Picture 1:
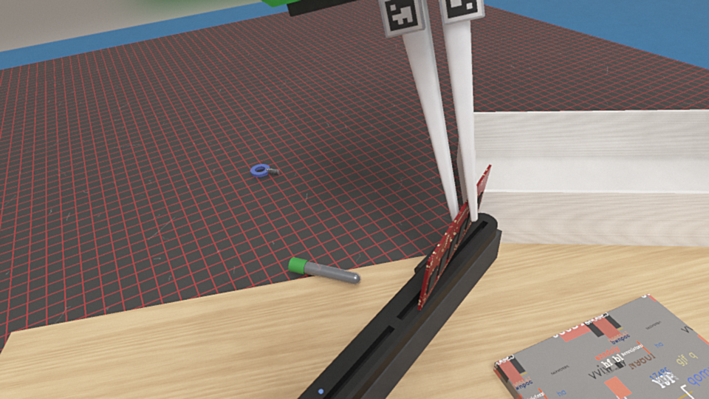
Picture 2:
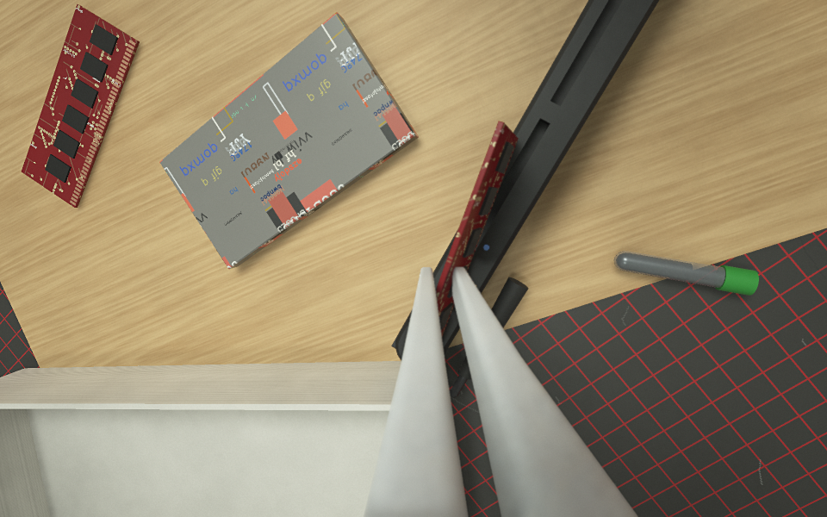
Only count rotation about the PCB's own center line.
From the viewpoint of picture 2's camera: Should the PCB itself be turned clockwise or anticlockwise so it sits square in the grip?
anticlockwise
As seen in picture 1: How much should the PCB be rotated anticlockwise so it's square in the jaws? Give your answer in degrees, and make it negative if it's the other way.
20
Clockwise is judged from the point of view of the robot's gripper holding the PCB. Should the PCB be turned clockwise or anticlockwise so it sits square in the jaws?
anticlockwise
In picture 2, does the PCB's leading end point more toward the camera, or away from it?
away
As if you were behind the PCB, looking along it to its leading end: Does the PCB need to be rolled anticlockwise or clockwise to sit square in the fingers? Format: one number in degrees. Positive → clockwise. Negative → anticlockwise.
-20
